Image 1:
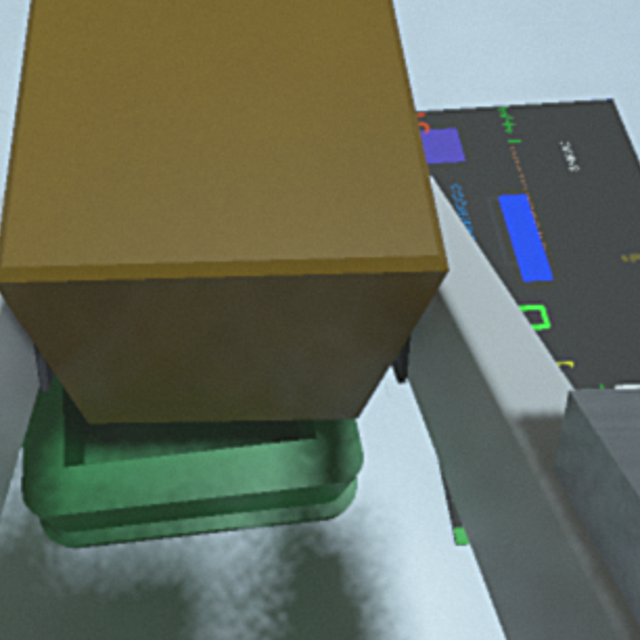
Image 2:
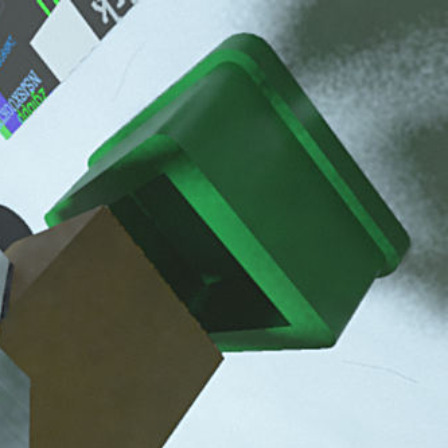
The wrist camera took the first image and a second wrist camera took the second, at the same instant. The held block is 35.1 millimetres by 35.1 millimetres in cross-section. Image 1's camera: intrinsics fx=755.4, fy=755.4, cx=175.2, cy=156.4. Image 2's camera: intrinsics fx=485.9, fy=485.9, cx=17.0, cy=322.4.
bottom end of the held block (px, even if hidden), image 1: (218, 296)
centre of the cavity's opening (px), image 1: (178, 330)
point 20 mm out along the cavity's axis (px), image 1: (169, 281)
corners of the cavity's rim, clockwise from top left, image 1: (60, 238), (274, 214), (316, 438), (64, 467)
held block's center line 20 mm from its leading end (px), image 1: (216, 234)
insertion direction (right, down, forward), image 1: [0.06, 0.53, 0.85]
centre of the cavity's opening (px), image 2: (164, 271)
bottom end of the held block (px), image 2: (109, 290)
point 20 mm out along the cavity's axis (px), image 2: (109, 340)
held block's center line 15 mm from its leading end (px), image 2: (63, 345)
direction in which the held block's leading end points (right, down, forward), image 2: [0.64, -0.71, 0.30]
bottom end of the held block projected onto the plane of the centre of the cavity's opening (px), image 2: (144, 248)
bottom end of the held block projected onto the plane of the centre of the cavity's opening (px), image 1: (219, 325)

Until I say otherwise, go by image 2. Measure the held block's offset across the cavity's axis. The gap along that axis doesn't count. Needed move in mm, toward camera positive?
-2.2 mm

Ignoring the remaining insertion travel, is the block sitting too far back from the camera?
No.

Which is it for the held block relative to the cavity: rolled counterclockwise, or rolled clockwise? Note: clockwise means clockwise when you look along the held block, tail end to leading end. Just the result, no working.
clockwise

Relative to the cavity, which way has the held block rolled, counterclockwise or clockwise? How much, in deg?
clockwise, 5°

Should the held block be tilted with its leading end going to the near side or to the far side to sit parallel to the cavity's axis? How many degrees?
0°

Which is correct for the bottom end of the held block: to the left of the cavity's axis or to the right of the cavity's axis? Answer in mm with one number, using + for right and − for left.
-6.2

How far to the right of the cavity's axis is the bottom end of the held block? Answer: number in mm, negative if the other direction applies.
-6.2

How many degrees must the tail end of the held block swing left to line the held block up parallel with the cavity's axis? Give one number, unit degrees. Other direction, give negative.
0
